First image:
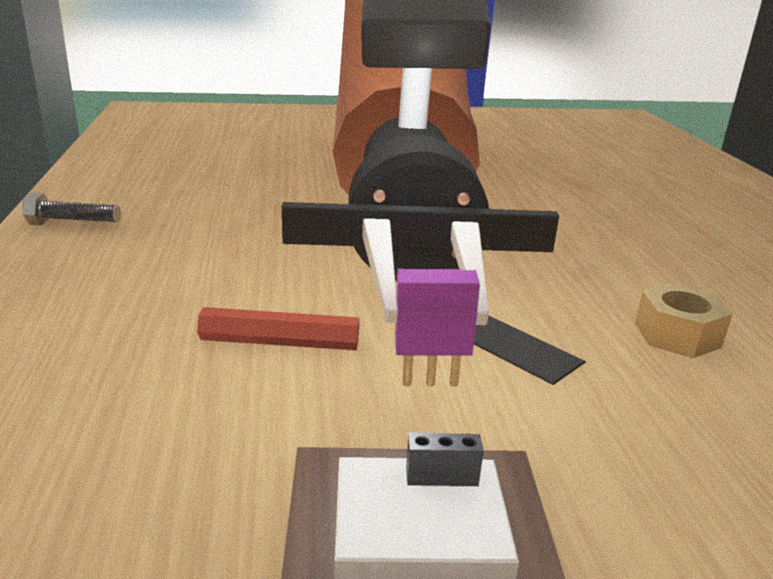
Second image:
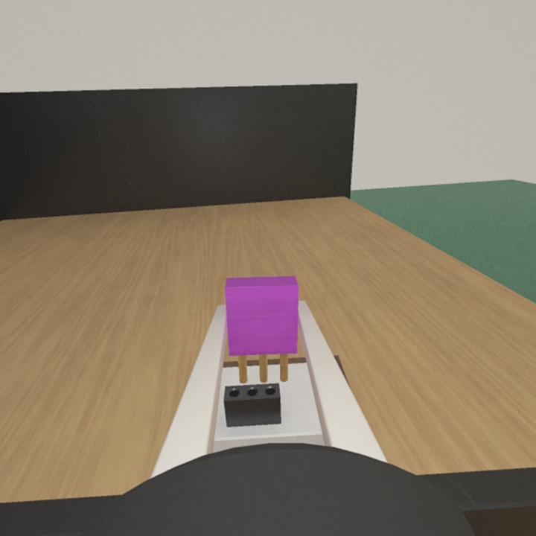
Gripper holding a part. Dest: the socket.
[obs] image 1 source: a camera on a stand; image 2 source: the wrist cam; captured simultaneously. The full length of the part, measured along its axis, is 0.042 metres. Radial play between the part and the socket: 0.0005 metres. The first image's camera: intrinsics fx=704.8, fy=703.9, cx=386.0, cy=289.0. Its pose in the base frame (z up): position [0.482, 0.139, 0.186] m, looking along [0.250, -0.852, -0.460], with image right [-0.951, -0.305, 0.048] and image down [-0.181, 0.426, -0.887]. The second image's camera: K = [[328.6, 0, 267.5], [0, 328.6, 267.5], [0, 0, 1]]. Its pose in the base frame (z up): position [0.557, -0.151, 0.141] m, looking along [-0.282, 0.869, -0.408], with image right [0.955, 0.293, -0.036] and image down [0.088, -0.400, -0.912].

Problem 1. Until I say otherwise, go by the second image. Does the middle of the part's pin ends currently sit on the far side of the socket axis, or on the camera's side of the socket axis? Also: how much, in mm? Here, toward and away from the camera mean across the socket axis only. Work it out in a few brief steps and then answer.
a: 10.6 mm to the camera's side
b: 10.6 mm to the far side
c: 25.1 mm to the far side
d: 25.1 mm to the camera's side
The second image: leading end at (263, 380), socket at (252, 391)
The first image: leading end at (430, 383), socket at (445, 441)
Let g be the gap along the axis, d the offset away from the second image's camera, and s the offset to the right in the second image
s ≈ 5.1 mm
In the second image it looks 3.8 mm out along the axis: 0.71 g + 0.7 d - 0.02 s = 3.8
In the first image it looks 18.4 mm out along the axis: 0.78 g - 0.62 d - 0.13 s = 18.4
Solving: g = 16.0 mm, d = -10.6 mm
Answer: a
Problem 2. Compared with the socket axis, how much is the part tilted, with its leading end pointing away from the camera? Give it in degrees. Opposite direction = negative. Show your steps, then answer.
Leading end at (263, 380)
30 mm back along its center line: (262, 312)
If it were straight, that would be at (260, 315)
The difference has a component of 2.6 px away from the camera
At about 1.48 px/mm, that's 2.6 / 1.48 = 1.8 mm
Its tail end leans asin(1.8 / 30) = 3° that way, so its leading end points towards the camera
Answer: -3
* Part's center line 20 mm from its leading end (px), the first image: (434, 335)
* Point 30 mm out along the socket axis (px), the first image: (453, 367)
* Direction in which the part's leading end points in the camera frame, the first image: [-0.02, 0.86, 0.51]
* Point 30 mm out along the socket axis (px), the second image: (248, 335)
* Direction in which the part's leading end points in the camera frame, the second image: [0.01, 0.94, 0.35]
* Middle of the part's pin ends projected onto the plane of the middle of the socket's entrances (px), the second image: (265, 410)
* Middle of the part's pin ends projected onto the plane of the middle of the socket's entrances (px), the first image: (427, 421)
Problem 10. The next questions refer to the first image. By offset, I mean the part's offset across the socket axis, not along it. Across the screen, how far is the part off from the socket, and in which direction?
7.1 mm to the left
